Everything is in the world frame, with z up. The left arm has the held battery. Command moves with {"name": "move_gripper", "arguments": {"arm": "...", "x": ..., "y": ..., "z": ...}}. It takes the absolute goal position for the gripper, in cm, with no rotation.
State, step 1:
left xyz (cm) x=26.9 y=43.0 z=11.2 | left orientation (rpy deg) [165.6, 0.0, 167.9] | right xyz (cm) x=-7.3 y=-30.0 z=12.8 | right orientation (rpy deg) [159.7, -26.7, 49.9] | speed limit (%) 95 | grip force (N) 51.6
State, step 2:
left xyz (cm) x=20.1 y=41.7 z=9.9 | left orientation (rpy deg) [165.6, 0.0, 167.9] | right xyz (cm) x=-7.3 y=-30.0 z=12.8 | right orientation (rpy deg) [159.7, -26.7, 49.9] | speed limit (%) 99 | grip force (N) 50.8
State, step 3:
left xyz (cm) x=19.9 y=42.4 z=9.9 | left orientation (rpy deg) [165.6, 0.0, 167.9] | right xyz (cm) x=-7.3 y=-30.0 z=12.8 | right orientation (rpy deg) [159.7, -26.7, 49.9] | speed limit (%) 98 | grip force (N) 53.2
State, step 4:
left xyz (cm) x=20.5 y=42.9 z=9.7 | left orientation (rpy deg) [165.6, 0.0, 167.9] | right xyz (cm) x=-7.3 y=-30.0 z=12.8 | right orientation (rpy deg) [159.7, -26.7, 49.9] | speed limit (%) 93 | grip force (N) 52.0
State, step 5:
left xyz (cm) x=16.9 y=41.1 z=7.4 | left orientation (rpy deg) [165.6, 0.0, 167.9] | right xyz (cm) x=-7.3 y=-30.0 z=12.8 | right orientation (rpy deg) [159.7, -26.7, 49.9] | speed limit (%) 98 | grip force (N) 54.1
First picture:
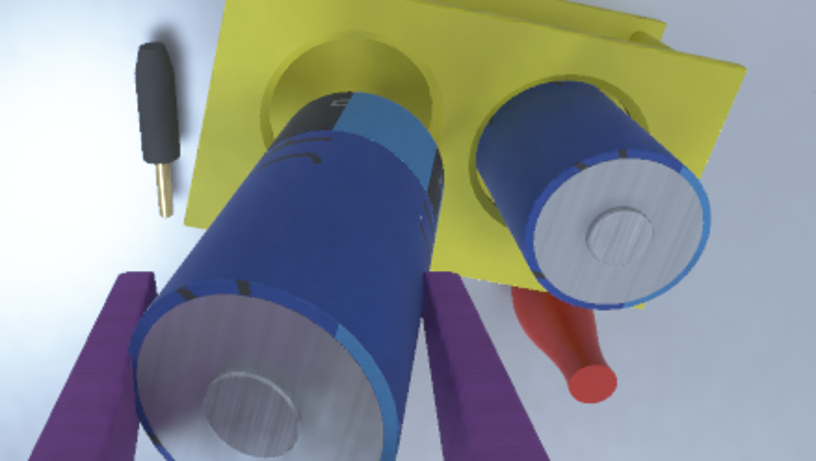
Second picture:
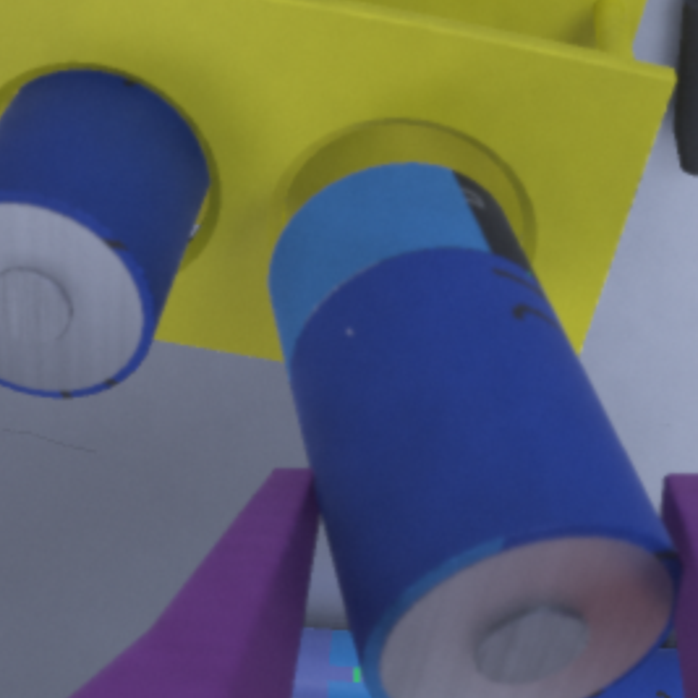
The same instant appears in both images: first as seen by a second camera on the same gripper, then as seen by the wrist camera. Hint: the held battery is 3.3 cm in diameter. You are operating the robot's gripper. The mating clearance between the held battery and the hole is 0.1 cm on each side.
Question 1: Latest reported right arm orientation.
[159.7, -26.7, 49.9]
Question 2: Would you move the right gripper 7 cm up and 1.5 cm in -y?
{"name": "move_gripper", "arguments": {"arm": "right", "x": -7.3, "y": -31.5, "z": 19.8}}
